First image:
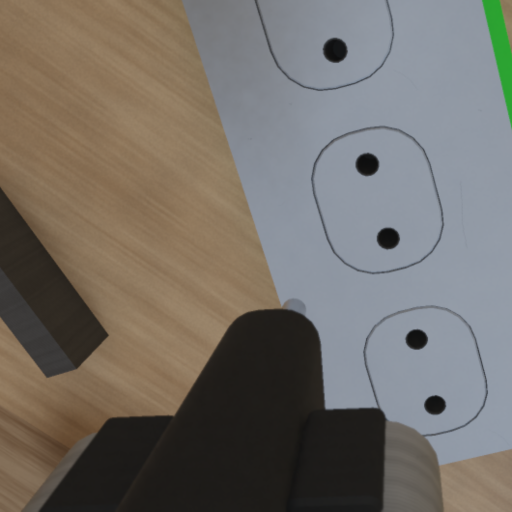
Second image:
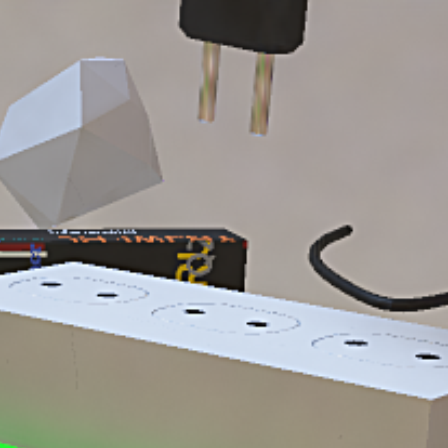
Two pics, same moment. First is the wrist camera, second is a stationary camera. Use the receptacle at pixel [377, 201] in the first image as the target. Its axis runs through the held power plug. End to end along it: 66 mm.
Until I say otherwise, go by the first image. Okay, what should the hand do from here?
Swing the held power plug's back end 4 degrees away from the viewer, pivoting on its leading end. Roll it 12 degrees anticlockwise, as seen from its back end. Move the held power plug 0.009 m to the right and 0.021 m toward the viewer. Then push it straight in.

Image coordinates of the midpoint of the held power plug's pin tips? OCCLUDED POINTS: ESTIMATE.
(298, 358)

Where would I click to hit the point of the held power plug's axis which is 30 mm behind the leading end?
(267, 460)

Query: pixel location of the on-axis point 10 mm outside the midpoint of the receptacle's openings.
(376, 213)

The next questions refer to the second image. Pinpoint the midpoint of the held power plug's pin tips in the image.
(231, 127)

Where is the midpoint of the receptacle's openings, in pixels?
(225, 317)

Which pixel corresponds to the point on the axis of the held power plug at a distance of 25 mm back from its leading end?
(241, 17)

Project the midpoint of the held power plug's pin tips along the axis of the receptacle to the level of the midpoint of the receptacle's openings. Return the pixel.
(219, 299)

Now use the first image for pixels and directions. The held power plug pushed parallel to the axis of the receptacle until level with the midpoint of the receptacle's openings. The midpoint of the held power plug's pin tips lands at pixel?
(324, 273)
